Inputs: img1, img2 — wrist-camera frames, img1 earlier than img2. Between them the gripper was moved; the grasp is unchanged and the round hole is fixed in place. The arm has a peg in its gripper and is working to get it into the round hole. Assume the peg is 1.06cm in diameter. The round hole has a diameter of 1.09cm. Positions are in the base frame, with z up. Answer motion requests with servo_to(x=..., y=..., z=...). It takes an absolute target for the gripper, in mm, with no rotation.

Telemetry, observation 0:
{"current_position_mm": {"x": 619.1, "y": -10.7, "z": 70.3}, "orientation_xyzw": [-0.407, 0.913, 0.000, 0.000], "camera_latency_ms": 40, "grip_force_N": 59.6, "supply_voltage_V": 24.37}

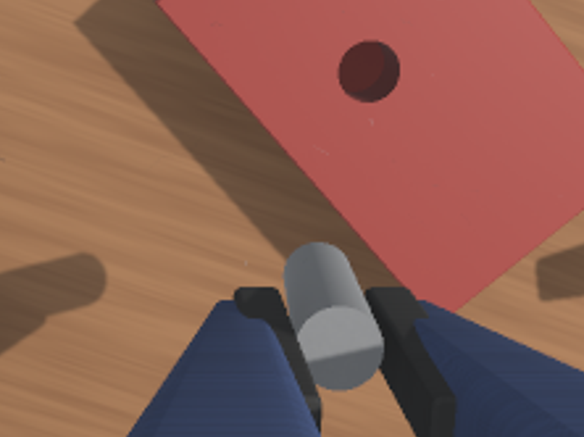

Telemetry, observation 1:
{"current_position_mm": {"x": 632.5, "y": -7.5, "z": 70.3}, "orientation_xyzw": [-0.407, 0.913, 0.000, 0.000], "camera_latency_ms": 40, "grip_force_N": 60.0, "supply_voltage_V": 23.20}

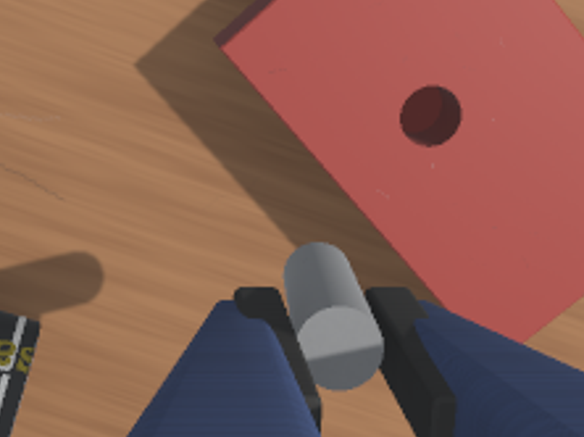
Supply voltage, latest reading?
23.20 V

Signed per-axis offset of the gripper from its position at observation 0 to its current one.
{"x": 13.4, "y": 3.2, "z": 0.0}
